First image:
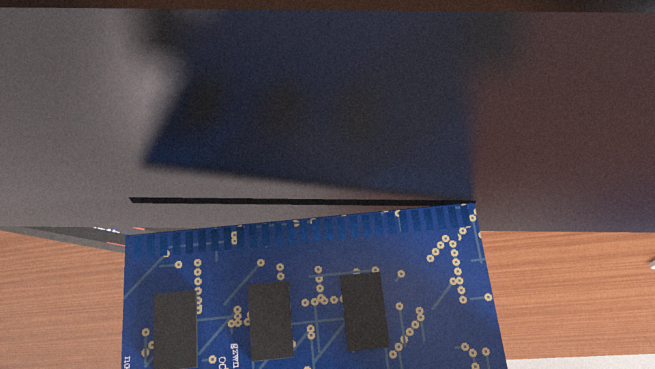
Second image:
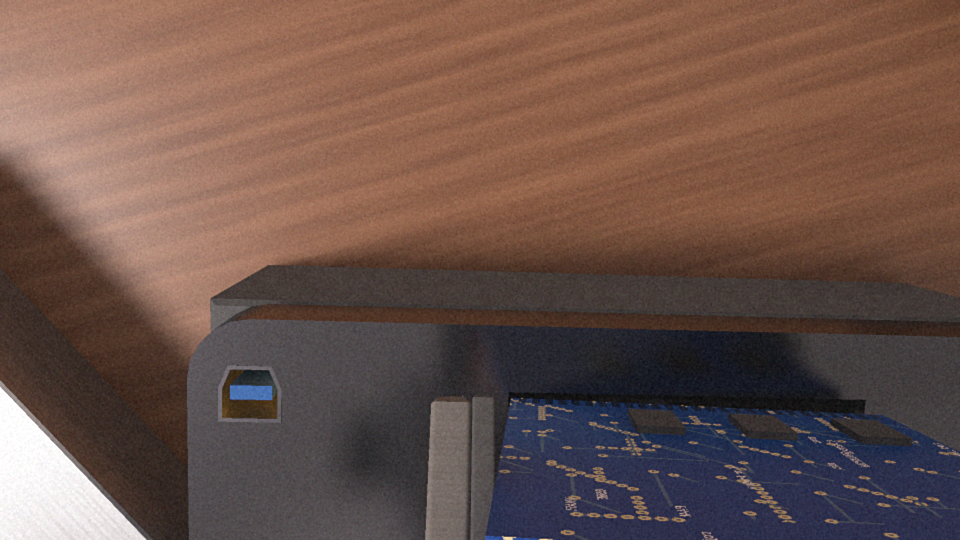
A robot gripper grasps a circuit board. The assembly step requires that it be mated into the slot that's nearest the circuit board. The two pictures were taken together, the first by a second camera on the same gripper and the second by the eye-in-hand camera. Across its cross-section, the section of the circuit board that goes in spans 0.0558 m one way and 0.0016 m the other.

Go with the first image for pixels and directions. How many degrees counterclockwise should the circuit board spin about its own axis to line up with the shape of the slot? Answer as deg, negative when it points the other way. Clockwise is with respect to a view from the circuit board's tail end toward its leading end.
0
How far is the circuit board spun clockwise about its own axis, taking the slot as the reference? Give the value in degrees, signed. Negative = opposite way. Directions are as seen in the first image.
0
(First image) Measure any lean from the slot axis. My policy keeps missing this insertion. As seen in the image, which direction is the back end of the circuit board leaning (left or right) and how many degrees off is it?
Right, 7 degrees
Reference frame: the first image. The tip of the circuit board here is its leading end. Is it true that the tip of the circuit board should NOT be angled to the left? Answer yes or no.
yes
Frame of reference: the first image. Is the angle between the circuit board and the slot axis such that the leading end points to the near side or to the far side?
near side
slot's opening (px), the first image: (302, 201)
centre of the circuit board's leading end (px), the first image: (302, 219)
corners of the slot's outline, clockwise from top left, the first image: (128, 197), (475, 200), (472, 206), (133, 203)
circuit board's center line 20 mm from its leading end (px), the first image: (313, 348)
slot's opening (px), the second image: (688, 403)
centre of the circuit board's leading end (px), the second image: (694, 411)
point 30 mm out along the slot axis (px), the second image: (760, 475)
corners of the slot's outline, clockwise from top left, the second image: (509, 392), (865, 399), (863, 414), (508, 406)
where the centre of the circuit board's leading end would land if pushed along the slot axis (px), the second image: (688, 404)
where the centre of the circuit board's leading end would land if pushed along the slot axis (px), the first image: (302, 201)
